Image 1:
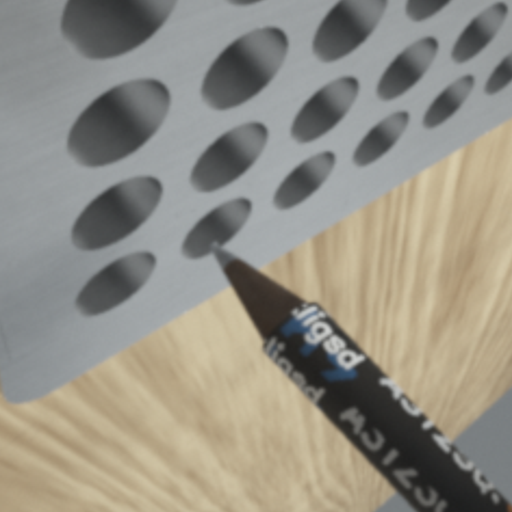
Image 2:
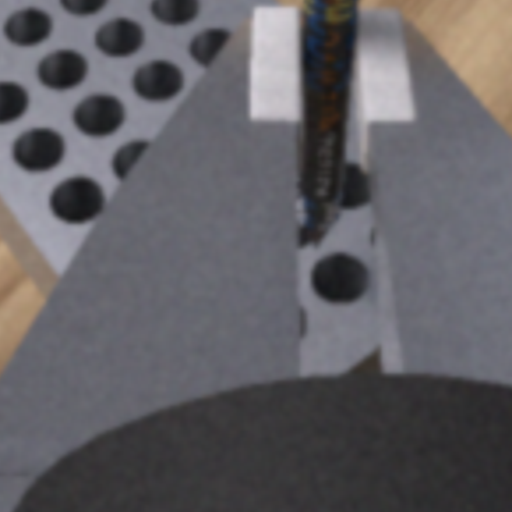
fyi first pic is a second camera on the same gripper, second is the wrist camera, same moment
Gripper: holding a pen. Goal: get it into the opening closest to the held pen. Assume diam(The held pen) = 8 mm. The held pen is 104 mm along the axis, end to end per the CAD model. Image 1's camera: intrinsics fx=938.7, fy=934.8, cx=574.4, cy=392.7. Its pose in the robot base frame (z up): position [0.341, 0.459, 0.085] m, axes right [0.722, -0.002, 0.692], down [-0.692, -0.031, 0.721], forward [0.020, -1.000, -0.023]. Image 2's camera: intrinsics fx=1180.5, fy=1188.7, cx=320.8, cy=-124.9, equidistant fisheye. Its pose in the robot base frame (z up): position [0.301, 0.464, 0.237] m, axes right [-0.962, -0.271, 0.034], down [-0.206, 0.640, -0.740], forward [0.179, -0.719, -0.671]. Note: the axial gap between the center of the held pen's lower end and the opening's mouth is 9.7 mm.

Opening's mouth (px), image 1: [118, 213]
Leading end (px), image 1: [212, 244]
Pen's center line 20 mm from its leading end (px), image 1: [336, 374]
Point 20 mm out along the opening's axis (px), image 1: [241, 343]
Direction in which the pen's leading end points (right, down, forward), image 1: [-0.69, -0.72, 0.02]
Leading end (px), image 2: [315, 246]
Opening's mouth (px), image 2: [340, 278]
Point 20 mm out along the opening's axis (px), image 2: [345, 225]
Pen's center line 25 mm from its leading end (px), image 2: [320, 173]
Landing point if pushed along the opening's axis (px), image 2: [314, 271]
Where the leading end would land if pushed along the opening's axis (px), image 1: [151, 182]
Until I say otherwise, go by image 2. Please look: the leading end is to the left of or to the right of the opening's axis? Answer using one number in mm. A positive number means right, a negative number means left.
-5.0
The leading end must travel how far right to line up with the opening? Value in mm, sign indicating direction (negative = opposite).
5.0
